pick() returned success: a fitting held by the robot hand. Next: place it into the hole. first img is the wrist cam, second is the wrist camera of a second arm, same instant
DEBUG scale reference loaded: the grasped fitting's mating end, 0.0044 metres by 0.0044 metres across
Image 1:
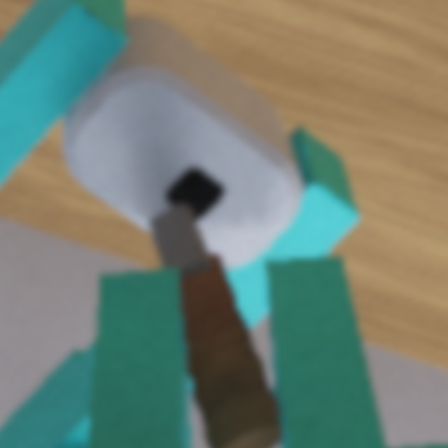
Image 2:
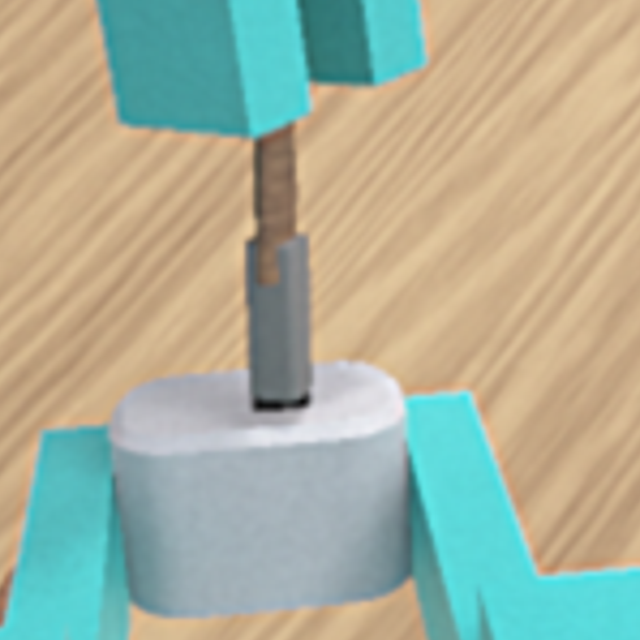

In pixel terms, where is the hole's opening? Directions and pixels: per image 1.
(195, 193)

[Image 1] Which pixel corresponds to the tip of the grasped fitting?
(174, 227)

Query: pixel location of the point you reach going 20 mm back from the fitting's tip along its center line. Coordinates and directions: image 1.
(208, 324)

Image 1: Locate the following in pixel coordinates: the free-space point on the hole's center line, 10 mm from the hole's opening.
(203, 239)

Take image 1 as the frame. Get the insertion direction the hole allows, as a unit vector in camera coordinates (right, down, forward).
[-0.13, -0.40, 0.91]

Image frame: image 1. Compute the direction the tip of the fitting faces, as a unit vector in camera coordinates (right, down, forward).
[-0.21, -0.38, 0.90]

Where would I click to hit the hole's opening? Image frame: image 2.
(281, 399)

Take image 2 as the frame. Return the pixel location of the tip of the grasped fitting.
(281, 391)

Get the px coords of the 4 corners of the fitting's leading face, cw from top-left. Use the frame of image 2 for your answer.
(245, 397), (266, 380), (316, 385), (296, 402)

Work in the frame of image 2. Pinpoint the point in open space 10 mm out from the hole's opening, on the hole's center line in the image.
(272, 286)

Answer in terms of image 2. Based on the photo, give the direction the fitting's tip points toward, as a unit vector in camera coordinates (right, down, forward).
[0.02, 0.97, 0.25]

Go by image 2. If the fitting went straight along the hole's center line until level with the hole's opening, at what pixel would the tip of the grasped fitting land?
(283, 415)

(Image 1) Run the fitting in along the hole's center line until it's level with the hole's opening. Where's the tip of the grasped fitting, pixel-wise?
(173, 217)

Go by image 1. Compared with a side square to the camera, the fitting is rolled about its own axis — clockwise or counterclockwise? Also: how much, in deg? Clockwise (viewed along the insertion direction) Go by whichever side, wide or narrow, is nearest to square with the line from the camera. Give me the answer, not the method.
8° counterclockwise

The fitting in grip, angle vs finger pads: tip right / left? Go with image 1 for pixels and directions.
Left

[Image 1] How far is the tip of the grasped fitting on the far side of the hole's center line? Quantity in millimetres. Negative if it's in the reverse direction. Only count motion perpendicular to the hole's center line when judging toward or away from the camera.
2.2

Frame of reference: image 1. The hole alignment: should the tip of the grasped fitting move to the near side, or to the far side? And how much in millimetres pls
2.2 mm to the near side

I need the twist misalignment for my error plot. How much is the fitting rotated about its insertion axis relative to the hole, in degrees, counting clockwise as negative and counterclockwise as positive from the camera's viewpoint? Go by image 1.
-25°

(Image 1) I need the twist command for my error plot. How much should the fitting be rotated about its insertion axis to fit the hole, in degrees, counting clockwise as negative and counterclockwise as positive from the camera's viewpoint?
25°

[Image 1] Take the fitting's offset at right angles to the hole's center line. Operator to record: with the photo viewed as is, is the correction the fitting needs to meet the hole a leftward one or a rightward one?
Rightward

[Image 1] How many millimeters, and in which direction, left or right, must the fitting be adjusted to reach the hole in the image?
2.5 mm, right

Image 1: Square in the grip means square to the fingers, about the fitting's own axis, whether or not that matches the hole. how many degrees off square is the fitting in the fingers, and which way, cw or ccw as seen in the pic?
21° ccw

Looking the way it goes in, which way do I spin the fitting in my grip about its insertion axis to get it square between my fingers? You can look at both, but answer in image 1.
Clockwise

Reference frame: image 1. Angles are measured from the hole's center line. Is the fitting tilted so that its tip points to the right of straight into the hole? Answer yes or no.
no
